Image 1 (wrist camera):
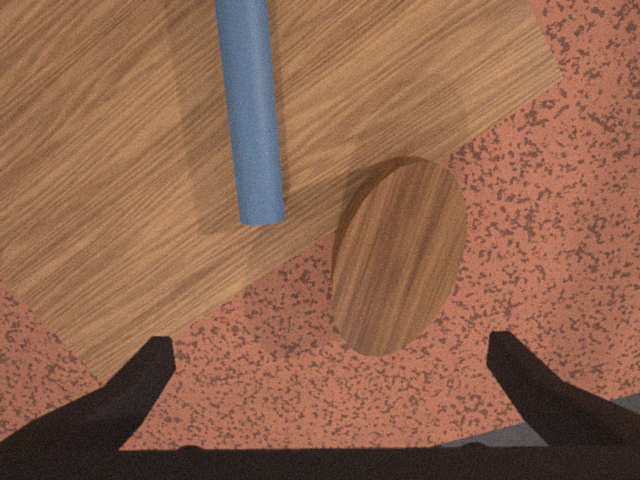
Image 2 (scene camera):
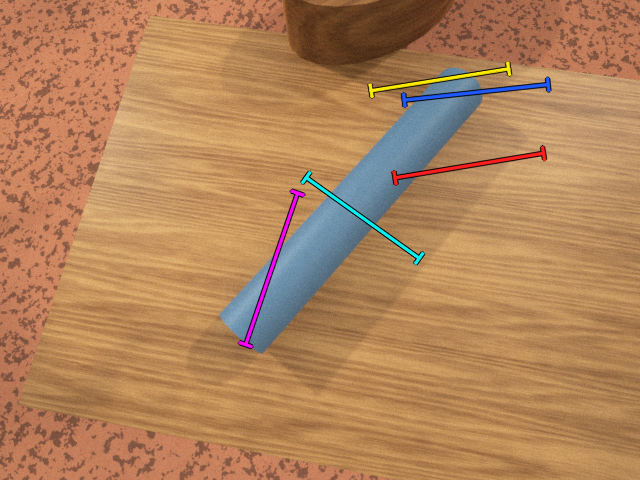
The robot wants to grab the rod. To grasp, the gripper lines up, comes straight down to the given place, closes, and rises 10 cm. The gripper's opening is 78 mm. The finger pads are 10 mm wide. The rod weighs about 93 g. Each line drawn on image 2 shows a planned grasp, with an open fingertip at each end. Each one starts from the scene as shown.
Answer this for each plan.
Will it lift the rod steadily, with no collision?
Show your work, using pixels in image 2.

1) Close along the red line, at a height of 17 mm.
Open fingertips: (394, 177) and (543, 153)
Way in: a finger hits the rod at (386, 165).
Answer: No

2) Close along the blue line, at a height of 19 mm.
Open fingertips: (404, 100) and (548, 84)
Way in: clear.
The fingers overlap it by 9 mm from their tips.
They meet a corner or a slope.
That's too steep for friction to hold.
Answer: No
